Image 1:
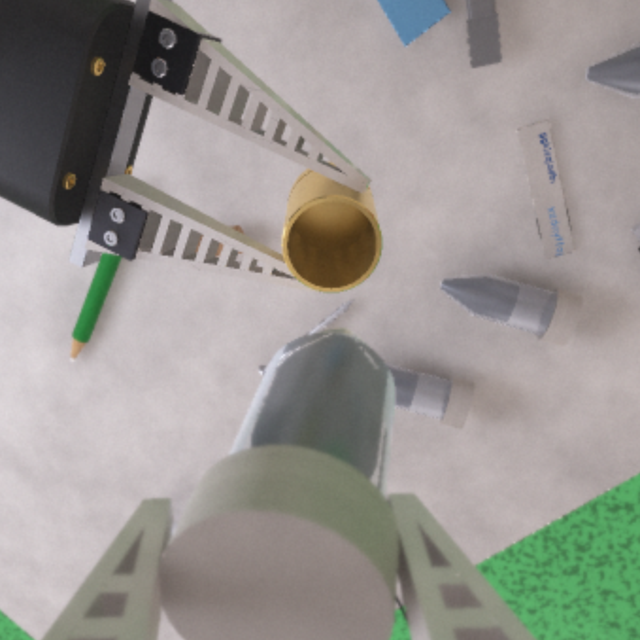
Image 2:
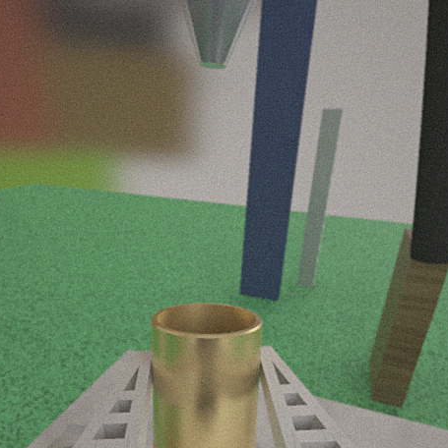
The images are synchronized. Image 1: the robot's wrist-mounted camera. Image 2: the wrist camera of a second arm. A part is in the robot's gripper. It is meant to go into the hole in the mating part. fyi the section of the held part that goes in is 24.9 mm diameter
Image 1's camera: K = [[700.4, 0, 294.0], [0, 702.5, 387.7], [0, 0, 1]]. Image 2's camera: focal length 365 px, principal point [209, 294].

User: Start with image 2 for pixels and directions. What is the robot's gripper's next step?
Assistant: Tilt the part's tail end 3° left and 7° to the far side, pivoting on its tip. Move the part 2 mm to the near side. Then guide it straight in.
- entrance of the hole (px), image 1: [331, 246]
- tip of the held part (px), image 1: [342, 340]
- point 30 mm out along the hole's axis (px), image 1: [333, 285]
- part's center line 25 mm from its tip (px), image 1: [327, 400]
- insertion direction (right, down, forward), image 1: [0.03, -0.50, 0.86]
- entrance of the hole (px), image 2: [206, 317]
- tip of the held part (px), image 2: [212, 65]
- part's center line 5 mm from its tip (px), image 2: [214, 39]
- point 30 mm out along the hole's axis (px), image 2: [209, 198]
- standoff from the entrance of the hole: 59 mm
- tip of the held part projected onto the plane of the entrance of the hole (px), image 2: [207, 315]
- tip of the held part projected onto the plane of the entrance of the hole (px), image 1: [337, 249]

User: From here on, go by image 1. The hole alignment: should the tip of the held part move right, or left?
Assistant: left

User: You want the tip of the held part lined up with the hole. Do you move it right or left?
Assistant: left
